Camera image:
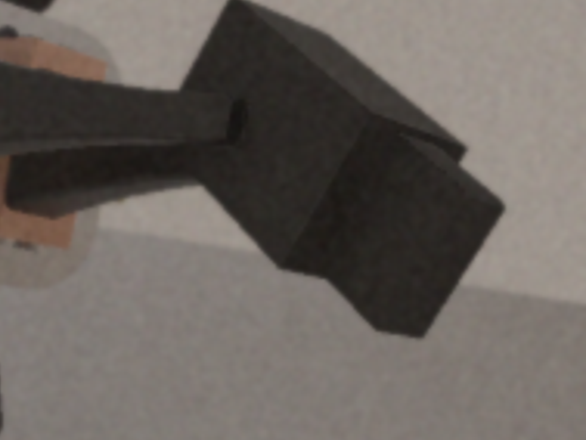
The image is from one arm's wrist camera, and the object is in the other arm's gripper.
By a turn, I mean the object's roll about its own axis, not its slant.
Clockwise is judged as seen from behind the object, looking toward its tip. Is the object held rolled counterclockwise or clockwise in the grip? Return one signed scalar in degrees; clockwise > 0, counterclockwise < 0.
0
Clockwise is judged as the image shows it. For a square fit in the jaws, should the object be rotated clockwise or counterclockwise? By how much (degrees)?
0°
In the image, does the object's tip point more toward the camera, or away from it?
toward
